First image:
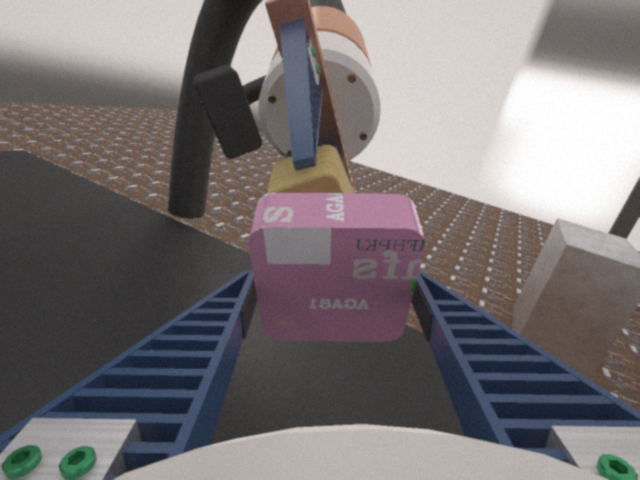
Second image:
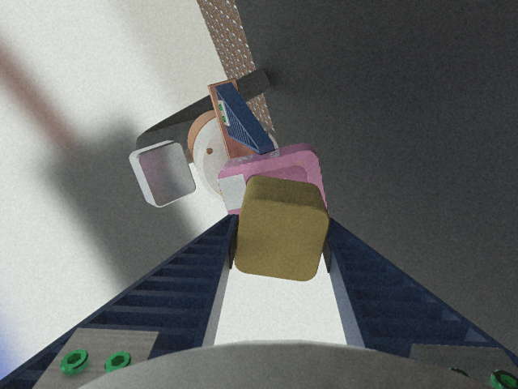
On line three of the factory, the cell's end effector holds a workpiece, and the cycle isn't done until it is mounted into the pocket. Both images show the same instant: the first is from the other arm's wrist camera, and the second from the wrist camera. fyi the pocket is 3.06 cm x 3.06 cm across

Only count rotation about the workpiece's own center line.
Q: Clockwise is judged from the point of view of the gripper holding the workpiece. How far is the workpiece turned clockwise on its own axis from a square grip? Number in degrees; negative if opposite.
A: 7.4
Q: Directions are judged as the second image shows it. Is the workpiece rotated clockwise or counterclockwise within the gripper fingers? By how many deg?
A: 7.4° clockwise
